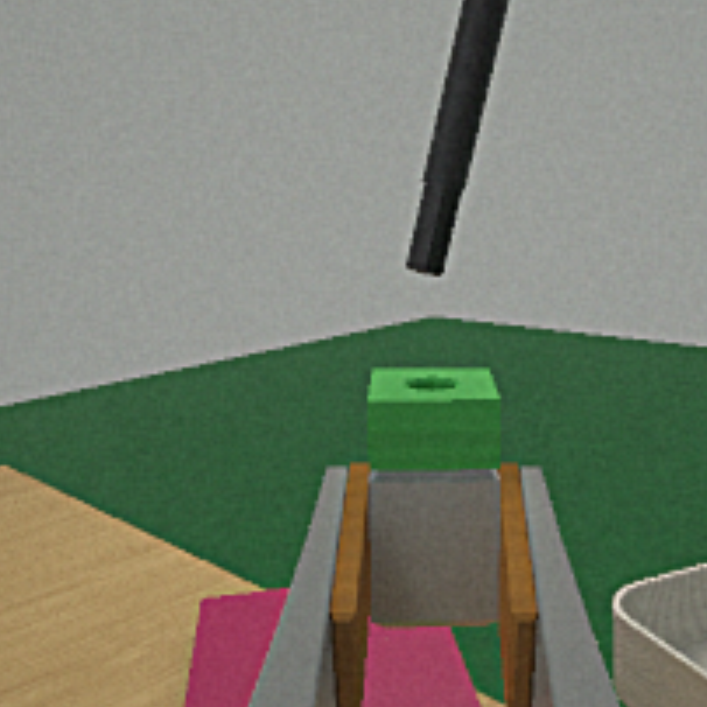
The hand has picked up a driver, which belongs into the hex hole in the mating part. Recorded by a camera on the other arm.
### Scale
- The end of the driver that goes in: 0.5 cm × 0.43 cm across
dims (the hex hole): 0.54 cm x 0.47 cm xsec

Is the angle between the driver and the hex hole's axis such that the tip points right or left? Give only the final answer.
left

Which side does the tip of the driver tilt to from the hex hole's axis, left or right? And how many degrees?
left, 13°

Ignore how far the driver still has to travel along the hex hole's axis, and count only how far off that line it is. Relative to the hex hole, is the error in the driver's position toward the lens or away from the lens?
Away from the lens

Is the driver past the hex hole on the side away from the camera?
Yes
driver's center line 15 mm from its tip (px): (453, 142)

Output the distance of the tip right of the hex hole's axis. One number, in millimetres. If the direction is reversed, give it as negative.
-0.8

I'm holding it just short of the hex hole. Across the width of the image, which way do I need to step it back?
To the right.
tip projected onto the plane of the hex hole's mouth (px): (424, 357)

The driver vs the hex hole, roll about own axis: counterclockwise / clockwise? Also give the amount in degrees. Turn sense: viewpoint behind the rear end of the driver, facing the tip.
Hard to tell from this view: somewhere between 23° clockwise and 15° counterclockwise. I'd look again from closer, or from another side.
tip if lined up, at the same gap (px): (431, 286)
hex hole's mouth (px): (432, 383)
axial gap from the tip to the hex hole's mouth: 10.0 mm
